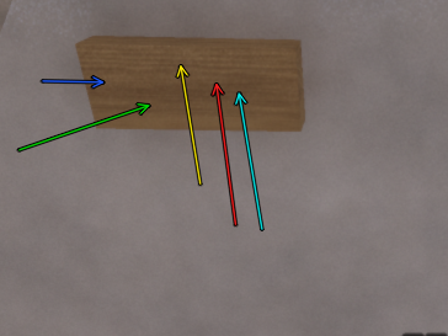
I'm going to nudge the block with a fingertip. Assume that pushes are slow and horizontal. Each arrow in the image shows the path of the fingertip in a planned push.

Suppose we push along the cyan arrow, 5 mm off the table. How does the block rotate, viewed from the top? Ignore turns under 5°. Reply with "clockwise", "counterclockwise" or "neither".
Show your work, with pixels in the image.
The push goes from [262, 229] to [239, 93].
In the image, it goes mostly up.
The center of mass is at [198, 84].
The push's line passes right of the center of mass.
Pushing up, right of the center of mass, turns it counterclockwise.
Answer: counterclockwise
